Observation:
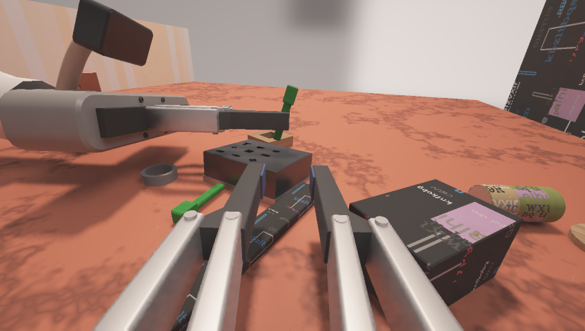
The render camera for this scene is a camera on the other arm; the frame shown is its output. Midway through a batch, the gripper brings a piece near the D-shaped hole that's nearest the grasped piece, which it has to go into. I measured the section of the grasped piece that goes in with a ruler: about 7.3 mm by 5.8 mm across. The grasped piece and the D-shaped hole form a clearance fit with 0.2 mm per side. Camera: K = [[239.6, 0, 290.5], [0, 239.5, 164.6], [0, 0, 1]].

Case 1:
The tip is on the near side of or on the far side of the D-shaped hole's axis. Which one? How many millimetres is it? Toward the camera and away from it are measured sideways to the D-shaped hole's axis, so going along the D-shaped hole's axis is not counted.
Can't tell exactly from this view: probably between 1 mm to the near side and 13 mm to the far side. A closer look or another angle would help.

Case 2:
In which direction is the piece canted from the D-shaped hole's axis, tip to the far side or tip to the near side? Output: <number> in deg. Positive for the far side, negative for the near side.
-2.5

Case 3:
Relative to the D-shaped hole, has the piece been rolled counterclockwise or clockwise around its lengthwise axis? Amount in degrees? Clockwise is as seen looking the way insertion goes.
Can't tell exactly from this view: probably between 13.0° counterclockwise and 72.0° counterclockwise. A closer look or another angle would help.

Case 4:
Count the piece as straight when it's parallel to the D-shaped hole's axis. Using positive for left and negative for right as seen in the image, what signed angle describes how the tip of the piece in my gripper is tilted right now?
14.3°

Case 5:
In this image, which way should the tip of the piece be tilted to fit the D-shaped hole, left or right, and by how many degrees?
Right, 14.3 degrees
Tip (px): (276, 139)
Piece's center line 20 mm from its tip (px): (282, 118)
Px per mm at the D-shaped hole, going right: 1.1
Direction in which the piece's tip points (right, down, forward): [-0.32, 0.91, 0.27]
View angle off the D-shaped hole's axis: 73.7°
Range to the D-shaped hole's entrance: 22.9 cm
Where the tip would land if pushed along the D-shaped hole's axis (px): (275, 150)
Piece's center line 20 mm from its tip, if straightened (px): (277, 117)
